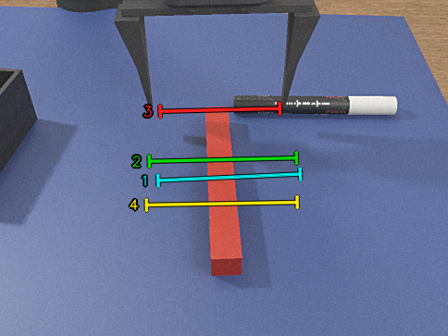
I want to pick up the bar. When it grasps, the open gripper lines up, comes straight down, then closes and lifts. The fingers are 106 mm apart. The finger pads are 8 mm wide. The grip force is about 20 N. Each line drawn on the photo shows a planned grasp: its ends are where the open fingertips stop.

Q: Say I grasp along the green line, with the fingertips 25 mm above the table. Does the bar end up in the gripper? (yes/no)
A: no
